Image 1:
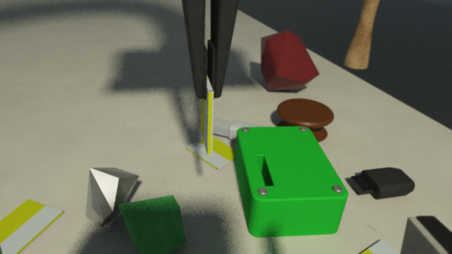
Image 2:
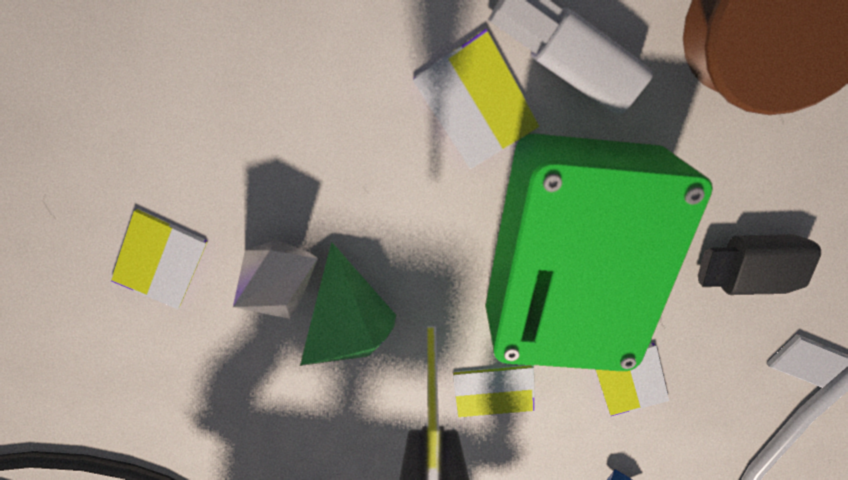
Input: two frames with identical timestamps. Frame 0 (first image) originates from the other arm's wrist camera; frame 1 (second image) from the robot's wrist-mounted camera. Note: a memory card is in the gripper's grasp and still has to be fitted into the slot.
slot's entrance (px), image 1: (264, 169)
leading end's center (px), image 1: (206, 142)
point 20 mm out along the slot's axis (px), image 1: (268, 137)
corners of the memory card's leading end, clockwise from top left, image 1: (200, 129), (204, 129), (212, 156), (207, 156)
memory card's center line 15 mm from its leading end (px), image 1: (206, 114)
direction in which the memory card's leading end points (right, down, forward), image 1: [-0.04, 0.86, 0.51]
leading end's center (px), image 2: (431, 361)
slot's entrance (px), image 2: (536, 307)
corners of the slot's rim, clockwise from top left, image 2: (538, 270), (553, 271), (535, 341), (521, 340)
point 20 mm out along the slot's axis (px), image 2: (552, 353)
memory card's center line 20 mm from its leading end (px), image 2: (432, 423)
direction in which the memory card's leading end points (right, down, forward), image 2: [0.00, -0.48, 0.88]
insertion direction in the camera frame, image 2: [0.00, -0.48, 0.88]
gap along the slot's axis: 21.3 mm
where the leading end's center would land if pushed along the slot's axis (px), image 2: (430, 312)
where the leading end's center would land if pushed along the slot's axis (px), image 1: (205, 176)

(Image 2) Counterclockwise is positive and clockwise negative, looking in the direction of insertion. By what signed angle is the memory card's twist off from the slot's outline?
+5°

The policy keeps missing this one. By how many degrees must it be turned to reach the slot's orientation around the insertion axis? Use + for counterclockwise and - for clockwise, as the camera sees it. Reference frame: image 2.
-5°

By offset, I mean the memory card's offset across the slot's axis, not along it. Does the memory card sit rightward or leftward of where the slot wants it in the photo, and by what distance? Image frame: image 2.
Leftward, 31.9 mm

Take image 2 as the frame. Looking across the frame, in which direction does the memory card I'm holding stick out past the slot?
To the left.
